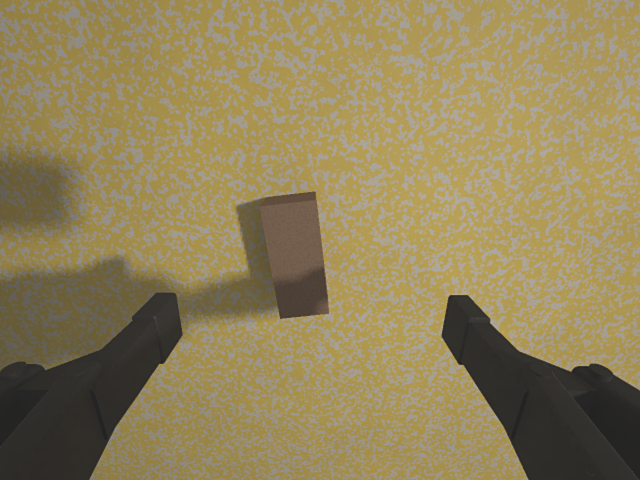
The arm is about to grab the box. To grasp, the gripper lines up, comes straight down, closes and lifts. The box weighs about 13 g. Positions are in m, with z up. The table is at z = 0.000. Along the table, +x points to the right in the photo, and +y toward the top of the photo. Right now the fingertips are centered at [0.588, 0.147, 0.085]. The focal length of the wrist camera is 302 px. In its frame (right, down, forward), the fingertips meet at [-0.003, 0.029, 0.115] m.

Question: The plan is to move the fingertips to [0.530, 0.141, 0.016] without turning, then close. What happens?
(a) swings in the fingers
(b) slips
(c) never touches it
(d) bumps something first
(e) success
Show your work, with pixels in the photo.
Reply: Open fingertips: [130, 258] and [299, 259]
Their height above the table: 0.016 m
Way in: a finger hits the box at [300, 280].
Answer: d

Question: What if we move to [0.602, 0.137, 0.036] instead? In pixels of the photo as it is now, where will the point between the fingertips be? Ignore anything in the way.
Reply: [338, 279]

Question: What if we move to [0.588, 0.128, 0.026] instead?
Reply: [314, 285]
